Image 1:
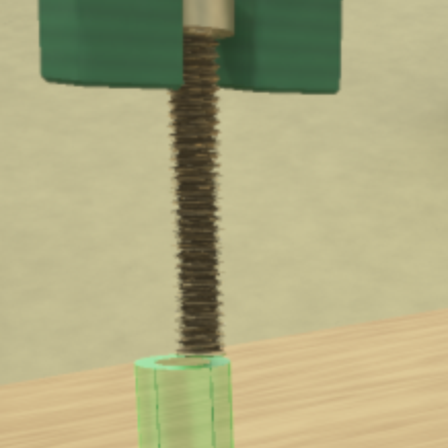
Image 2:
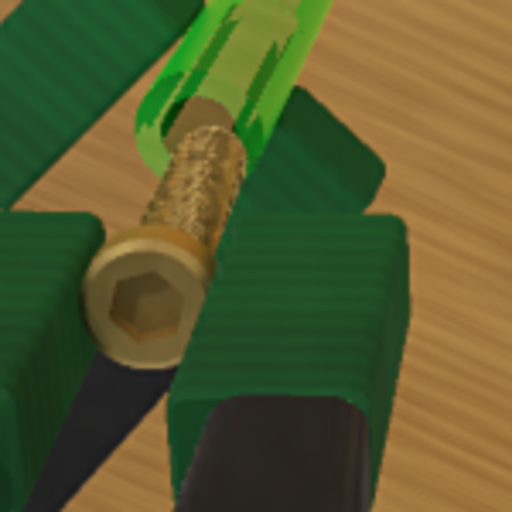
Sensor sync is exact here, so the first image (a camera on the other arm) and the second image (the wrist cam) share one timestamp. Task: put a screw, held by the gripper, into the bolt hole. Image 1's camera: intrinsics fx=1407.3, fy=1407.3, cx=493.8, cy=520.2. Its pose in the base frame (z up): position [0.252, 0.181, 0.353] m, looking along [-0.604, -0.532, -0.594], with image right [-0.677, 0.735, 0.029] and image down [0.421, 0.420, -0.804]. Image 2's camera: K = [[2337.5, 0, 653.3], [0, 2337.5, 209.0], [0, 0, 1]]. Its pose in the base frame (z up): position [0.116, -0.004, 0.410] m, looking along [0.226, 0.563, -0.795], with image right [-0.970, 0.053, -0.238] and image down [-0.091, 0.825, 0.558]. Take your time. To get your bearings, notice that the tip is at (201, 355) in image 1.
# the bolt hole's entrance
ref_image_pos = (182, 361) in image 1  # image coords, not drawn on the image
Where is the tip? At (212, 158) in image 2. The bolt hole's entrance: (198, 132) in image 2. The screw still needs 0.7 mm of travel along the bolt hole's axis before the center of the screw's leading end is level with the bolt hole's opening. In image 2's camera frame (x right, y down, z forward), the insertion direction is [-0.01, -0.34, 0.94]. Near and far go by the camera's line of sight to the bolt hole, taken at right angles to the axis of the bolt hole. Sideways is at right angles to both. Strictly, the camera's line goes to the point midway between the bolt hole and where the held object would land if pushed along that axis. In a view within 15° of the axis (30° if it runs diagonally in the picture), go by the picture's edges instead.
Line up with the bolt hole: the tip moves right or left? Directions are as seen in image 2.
Left
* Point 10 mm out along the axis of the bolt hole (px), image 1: (177, 255)
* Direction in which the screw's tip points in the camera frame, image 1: [-0.01, 0.98, 0.18]
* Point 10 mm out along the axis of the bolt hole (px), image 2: (172, 179)
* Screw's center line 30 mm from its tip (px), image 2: (153, 291)
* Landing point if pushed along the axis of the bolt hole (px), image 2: (214, 155)
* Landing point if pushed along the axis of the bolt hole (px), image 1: (201, 362)
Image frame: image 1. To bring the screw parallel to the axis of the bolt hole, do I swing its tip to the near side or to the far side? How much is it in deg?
Far side, 5°
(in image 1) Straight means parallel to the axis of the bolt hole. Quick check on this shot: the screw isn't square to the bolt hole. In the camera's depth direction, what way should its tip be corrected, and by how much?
Away from the camera, 5°
